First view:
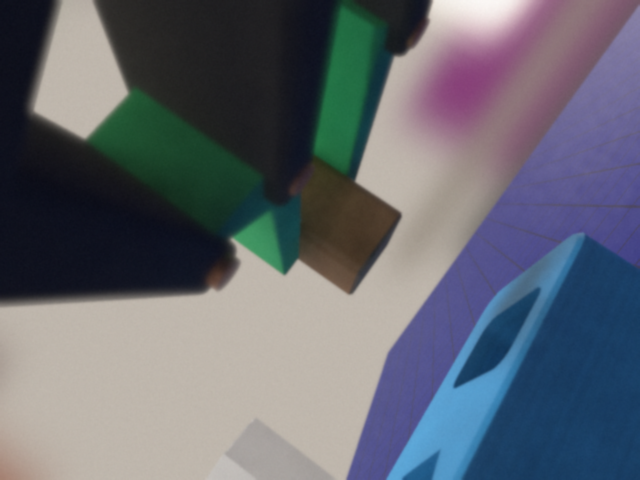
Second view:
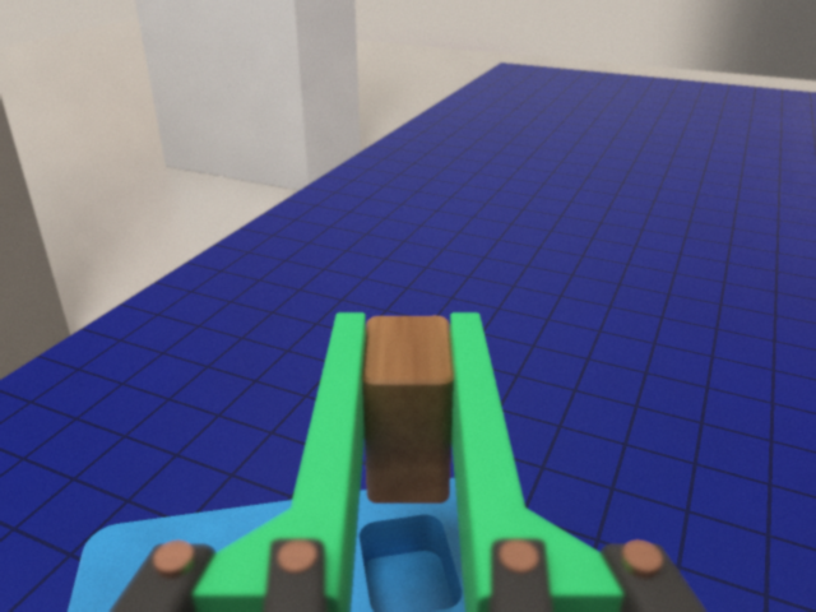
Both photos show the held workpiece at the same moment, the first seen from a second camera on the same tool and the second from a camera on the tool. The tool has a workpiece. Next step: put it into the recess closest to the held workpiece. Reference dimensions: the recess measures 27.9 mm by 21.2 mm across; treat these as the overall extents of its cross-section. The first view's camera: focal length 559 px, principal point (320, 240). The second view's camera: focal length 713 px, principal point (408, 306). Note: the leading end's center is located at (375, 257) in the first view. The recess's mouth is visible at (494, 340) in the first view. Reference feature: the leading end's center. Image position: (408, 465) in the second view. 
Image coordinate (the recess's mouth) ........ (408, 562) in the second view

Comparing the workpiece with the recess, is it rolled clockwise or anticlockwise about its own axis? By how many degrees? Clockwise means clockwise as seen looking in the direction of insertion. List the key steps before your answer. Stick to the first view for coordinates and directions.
Across its leading end, its midline runs from (355, 285) to (394, 230)
Matched to the recess, that would run from (356, 283) to (393, 233)
So it's rolled about 11° clockwise
Answer: Clockwise, 11 degrees
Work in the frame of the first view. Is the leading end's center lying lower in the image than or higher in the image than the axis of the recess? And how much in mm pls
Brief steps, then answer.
Leading end at (375, 257), recess at (494, 340)
Gap along the axis ≈ 30.9 mm
Pushed straight in, it lands at (494, 340)
Its miss has a component of 0.2 px toward the bottom of the picture
Scale that way ≈ 4.65 px/mm
Offset = 0.2 / 4.65 = 0.0 mm
Answer: 0.0 mm
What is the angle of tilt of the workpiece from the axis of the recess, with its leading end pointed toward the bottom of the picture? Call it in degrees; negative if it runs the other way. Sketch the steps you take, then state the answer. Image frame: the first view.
Leading end at (375, 257)
20 mm back along its center line: (303, 207)
If it were straight, that would be at (303, 207)
The difference has a component of 0.6 px toward the bottom of the picture
At about 4.4 px/mm, that's 0.6 / 4.4 = 0.1 mm
Its rear end leans asin(0.1 / 20) = 0° that way
Answer: 0
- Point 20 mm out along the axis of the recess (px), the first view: (416, 286)
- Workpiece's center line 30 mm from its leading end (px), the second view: (407, 348)
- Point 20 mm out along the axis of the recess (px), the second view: (408, 501)
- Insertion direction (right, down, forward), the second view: [0.00, 0.86, 0.51]
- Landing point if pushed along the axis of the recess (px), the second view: (408, 562)
